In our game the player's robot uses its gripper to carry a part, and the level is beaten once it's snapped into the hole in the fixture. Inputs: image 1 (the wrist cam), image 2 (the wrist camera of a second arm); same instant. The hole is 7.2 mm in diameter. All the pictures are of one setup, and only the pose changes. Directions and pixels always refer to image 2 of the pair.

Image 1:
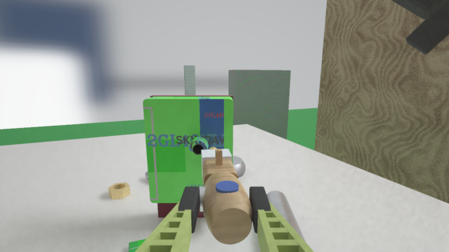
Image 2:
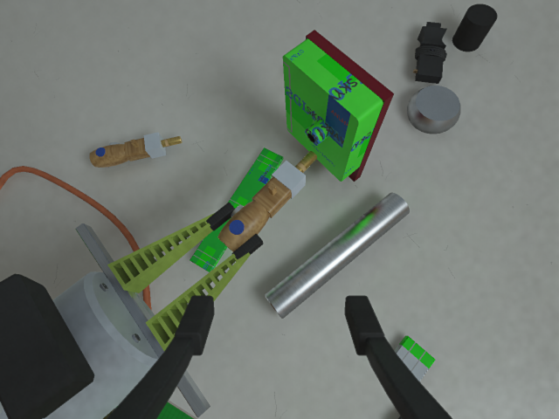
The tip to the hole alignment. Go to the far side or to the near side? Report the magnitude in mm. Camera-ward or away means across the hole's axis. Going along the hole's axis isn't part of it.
Far side, 5.2 mm

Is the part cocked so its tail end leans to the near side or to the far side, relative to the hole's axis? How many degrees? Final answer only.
Near side, 2.8°
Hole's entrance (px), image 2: [311, 137]
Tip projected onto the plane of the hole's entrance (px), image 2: [322, 147]
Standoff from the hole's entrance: 8.0 mm

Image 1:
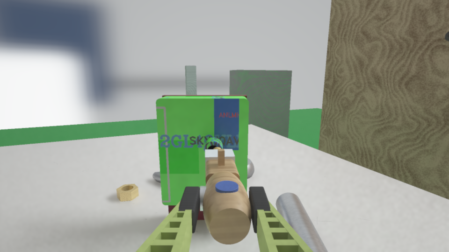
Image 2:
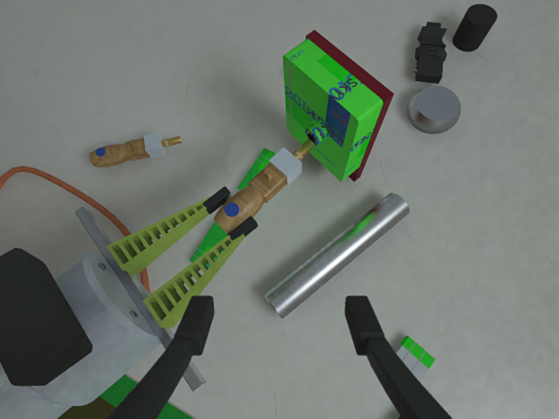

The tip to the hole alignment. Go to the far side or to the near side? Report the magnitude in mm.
Far side, 1.3 mm

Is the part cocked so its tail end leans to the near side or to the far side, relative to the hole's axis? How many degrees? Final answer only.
Near side, 1.9°
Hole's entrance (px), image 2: [311, 137]
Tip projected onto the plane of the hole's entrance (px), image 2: [314, 140]
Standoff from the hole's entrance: 2.9 mm

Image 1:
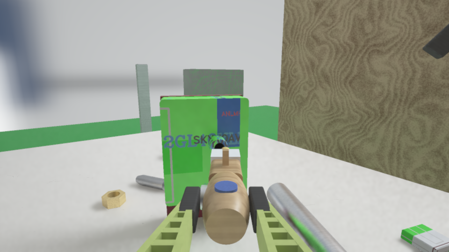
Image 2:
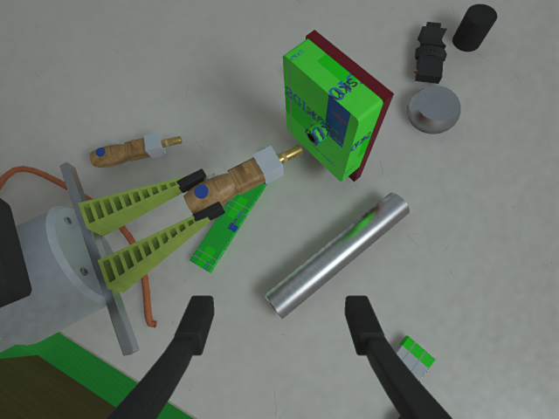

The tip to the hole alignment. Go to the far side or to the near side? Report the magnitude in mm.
Far side, 1.6 mm

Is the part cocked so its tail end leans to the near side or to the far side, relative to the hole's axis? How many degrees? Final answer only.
Far side, 4.6°
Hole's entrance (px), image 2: [311, 137]
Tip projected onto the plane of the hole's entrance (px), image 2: [313, 139]
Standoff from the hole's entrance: 11.4 mm

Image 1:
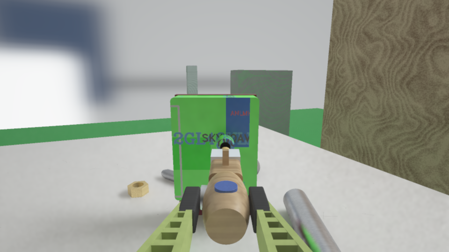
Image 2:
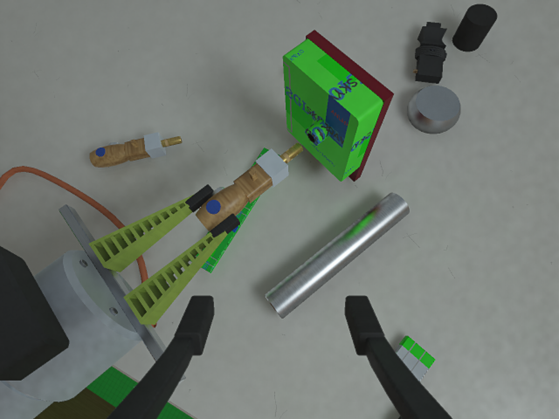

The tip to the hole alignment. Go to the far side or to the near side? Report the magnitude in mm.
0.0 mm

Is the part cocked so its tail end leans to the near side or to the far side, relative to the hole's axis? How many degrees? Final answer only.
0.0°
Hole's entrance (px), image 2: [311, 137]
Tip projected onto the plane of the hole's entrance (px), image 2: [311, 137]
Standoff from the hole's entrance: 10.1 mm
